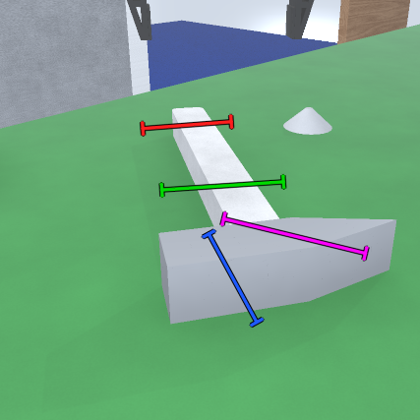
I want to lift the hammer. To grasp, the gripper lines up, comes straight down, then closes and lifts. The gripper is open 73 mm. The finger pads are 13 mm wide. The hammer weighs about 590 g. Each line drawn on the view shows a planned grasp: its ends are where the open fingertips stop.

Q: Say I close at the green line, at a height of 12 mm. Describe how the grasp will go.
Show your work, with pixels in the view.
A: Open fingertips: (161, 189) and (283, 181)
Way in: clear.
The fingers overlap it by 9 mm from their tips.
Width at the pads: 25 mm
Once gripped, the pads press on it about 5° from head-on.
Weight: about 590 g
Center of mass: (255, 248), 77 mm horizontally from the middle of where it's gripped
That's more twist than the pads can resist.
Answer: It swings in the fingers, since they grip too far from its center of mass.
